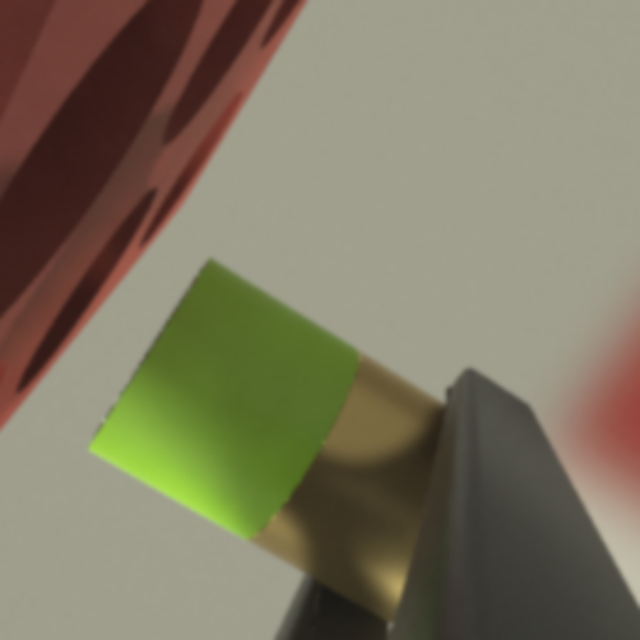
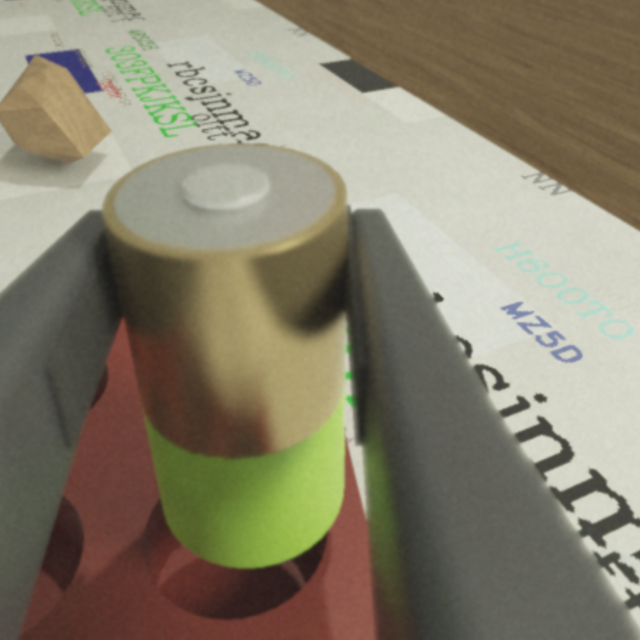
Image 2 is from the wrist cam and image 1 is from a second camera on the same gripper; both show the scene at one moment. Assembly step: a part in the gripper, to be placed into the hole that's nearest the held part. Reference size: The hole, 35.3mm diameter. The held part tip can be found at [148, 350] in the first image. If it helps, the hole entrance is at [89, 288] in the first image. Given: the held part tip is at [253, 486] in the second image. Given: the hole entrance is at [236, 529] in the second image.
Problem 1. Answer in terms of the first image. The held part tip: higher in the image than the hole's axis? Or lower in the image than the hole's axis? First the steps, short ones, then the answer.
Tip at [148, 350], hole at [89, 288]
Gap along the axis ≈ 11.8 mm
Pushed straight in, it lands at [78, 307]
Its miss has a component of 21.5 px down in the image
Scale that way ≈ 7.01 px/mm
Offset = 21.5 / 7.01 = 3.1 mm
Answer: lower
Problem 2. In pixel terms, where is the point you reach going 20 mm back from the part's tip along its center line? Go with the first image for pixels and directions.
[263, 419]
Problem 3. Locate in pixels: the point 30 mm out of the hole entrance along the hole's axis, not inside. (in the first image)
[265, 397]
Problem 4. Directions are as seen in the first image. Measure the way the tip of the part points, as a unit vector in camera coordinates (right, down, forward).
[-0.83, -0.53, -0.16]
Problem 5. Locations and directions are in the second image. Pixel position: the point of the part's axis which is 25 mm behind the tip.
[244, 385]
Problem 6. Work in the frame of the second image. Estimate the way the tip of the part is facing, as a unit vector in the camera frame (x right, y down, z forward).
[0.02, 0.84, 0.54]
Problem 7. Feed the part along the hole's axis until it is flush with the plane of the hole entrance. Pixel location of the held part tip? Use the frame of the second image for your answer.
[256, 526]
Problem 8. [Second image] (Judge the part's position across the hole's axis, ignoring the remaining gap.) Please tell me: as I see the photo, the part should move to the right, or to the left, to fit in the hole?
To the left
